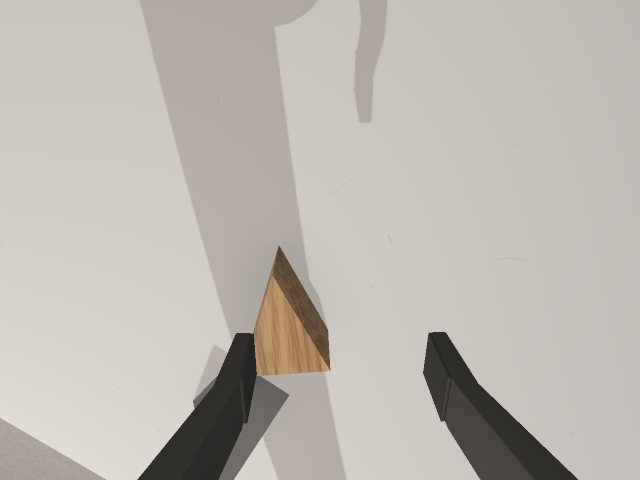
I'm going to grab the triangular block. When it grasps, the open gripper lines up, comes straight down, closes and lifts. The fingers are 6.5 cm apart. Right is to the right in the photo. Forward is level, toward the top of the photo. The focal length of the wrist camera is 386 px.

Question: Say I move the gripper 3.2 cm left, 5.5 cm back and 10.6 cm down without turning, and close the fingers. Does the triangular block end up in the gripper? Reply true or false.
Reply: true
